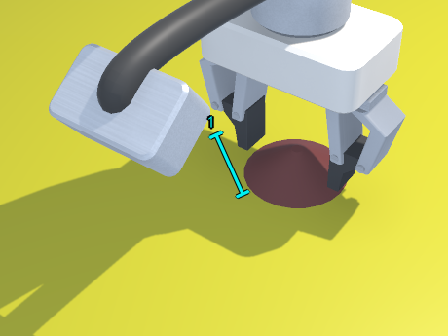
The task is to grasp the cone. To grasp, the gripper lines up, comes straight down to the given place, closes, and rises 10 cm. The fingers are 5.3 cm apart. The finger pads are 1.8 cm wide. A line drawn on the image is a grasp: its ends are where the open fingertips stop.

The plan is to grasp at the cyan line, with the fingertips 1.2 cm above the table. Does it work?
No
